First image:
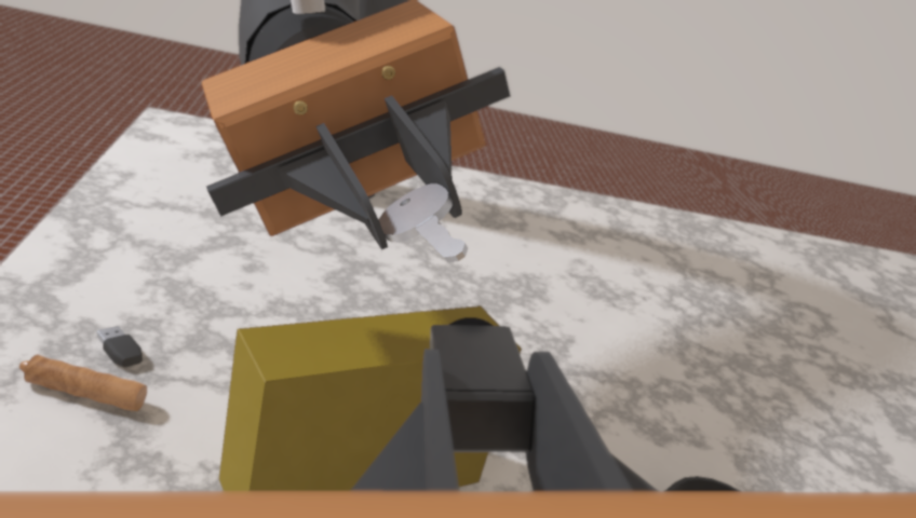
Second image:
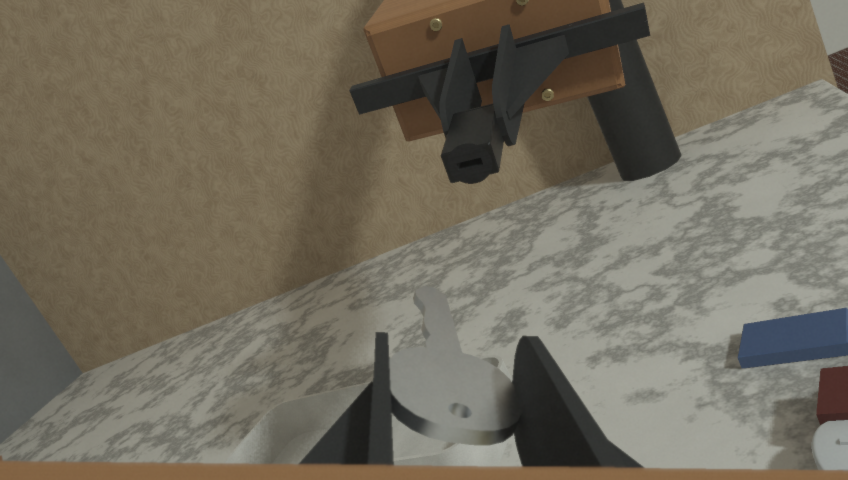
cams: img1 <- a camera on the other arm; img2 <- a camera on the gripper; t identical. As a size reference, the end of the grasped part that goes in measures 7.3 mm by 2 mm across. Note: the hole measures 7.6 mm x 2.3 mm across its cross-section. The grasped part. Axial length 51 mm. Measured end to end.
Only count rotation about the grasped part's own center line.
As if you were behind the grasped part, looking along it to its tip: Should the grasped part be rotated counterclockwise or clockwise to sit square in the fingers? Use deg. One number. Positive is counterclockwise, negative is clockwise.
10
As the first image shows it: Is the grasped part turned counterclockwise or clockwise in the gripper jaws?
counterclockwise
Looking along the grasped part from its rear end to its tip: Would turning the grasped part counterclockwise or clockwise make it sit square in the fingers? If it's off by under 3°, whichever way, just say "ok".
counterclockwise
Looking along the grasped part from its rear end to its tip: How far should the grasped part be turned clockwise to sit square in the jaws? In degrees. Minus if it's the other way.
-10
